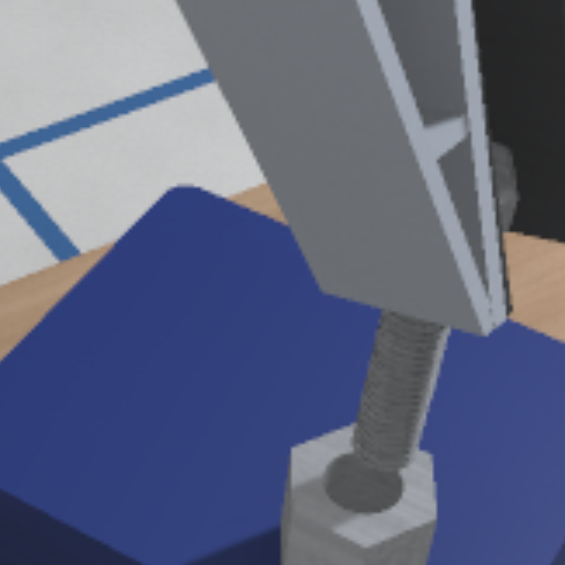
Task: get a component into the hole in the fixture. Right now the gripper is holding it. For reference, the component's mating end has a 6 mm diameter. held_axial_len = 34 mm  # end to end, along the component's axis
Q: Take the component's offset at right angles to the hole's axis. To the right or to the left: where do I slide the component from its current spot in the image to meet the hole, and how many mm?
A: To the left, 1 mm
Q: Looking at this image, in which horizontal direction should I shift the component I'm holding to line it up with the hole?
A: To the left.
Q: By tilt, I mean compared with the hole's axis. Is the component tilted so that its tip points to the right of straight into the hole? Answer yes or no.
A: no
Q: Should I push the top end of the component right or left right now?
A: Left
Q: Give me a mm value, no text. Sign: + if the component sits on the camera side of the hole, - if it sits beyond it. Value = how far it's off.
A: -1
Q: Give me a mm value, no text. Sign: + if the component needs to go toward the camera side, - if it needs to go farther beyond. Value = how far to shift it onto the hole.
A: 1
